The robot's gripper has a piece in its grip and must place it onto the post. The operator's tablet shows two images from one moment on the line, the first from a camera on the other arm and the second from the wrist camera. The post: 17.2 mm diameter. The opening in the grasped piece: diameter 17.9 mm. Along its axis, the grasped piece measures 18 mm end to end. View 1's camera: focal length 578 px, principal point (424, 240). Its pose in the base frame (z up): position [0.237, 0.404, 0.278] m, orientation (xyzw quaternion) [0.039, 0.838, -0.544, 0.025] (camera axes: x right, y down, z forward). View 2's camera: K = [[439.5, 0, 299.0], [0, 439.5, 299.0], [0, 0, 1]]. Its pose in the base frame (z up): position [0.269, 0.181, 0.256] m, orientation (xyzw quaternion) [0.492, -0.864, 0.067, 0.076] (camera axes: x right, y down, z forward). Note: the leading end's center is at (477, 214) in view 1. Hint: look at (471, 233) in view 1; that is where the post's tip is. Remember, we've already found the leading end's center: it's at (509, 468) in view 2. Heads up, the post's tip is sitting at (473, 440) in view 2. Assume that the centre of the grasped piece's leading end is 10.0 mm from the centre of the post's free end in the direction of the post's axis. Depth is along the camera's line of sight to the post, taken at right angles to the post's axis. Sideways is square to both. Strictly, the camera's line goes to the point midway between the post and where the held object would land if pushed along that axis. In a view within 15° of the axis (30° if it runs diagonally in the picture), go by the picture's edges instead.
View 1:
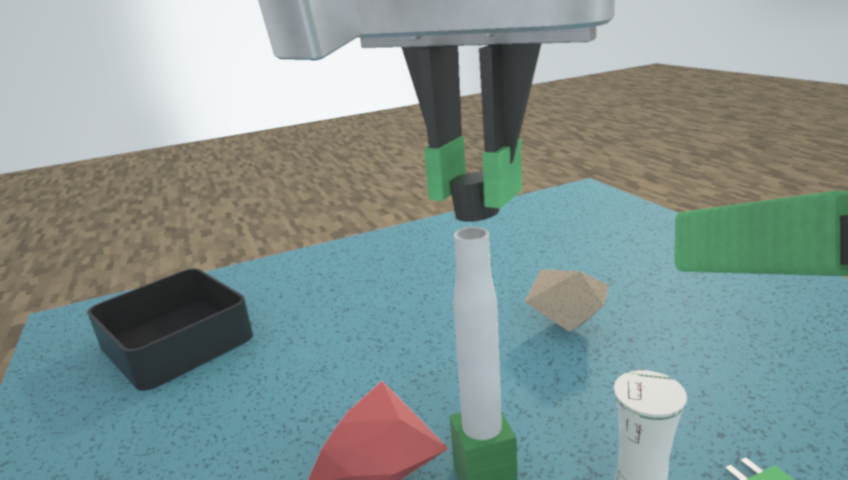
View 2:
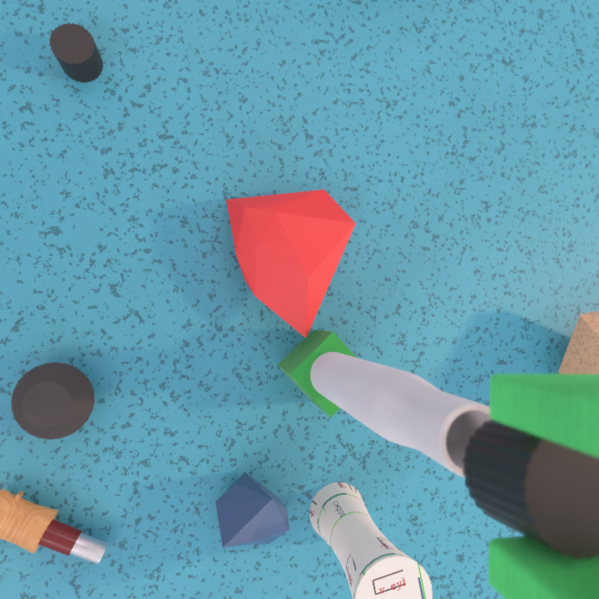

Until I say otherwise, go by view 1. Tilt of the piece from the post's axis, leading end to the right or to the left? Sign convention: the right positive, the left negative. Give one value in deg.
+6.2

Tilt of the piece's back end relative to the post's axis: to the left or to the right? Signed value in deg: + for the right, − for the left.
-6.2

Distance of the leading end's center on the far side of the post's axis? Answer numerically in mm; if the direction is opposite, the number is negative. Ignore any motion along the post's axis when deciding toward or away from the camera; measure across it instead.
+0.2

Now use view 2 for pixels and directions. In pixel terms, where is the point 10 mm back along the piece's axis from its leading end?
(544, 479)

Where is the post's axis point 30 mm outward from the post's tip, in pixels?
(581, 491)

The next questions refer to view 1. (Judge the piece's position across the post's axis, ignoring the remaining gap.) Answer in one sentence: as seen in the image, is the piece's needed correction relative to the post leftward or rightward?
Its needed correction is leftward.

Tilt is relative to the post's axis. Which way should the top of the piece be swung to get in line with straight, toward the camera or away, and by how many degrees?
Toward the camera, 3.3°

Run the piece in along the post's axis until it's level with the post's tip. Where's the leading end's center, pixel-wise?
(478, 232)

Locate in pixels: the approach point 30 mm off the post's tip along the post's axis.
(468, 175)

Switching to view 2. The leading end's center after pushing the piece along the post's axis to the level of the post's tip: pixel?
(480, 453)

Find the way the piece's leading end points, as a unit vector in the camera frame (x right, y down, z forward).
[-0.20, 0.16, 0.97]
